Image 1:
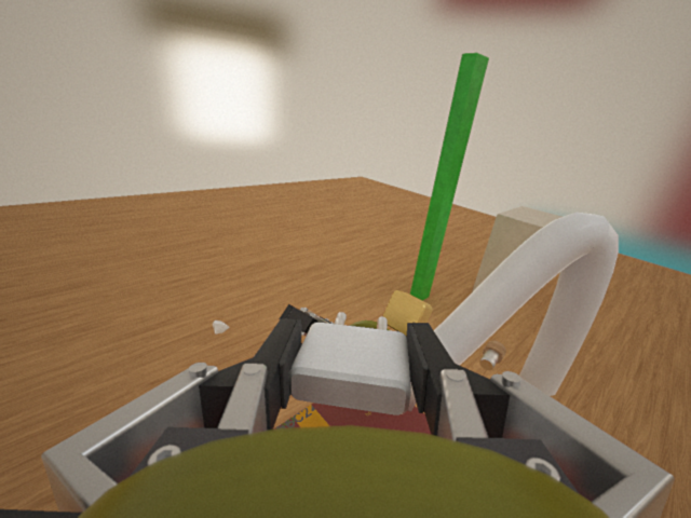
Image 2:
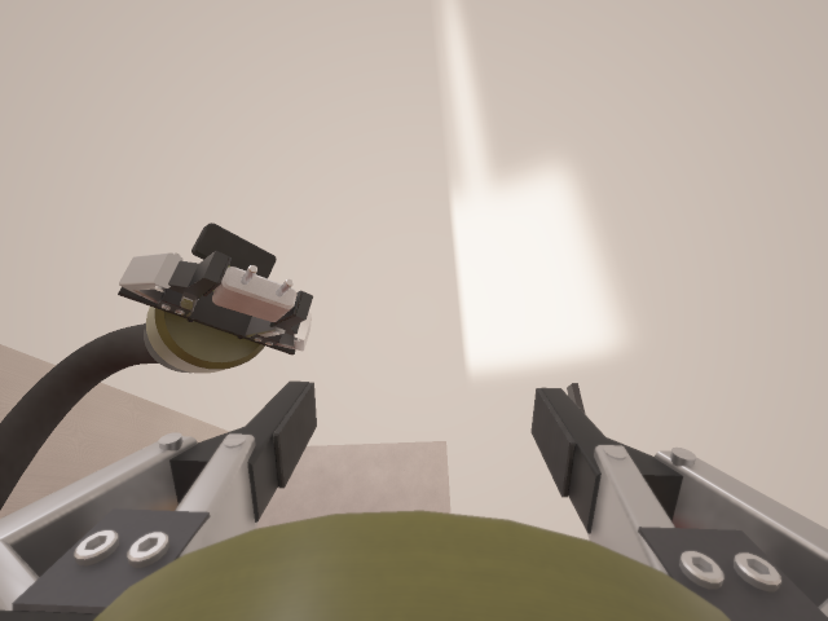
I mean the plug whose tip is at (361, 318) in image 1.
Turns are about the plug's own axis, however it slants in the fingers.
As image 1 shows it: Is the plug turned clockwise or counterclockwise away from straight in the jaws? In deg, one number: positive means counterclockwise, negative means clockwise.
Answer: -2.3
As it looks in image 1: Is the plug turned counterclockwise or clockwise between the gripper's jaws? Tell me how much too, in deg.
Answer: Clockwise, 2.3°
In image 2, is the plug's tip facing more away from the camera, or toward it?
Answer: Toward
